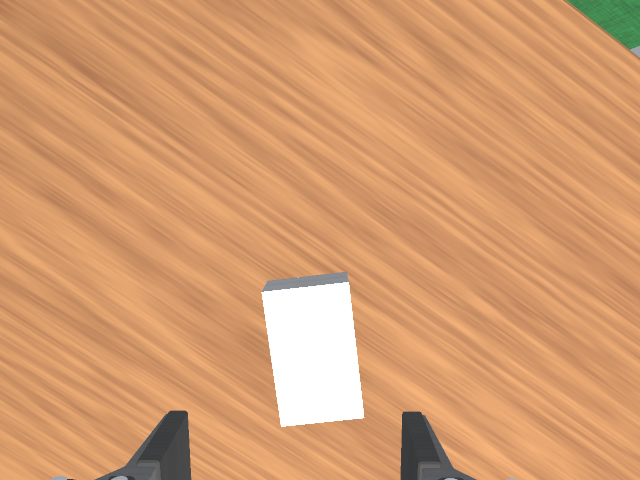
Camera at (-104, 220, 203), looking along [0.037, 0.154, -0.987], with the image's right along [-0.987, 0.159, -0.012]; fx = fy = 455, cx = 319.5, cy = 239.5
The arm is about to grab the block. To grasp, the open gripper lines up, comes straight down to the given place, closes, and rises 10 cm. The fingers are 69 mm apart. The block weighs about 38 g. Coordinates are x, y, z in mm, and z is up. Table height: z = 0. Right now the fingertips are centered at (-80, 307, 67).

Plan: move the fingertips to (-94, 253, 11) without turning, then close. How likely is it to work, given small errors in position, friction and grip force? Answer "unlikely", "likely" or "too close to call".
unlikely

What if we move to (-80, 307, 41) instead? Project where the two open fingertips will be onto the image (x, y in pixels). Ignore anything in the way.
(209, 406) and (390, 407)
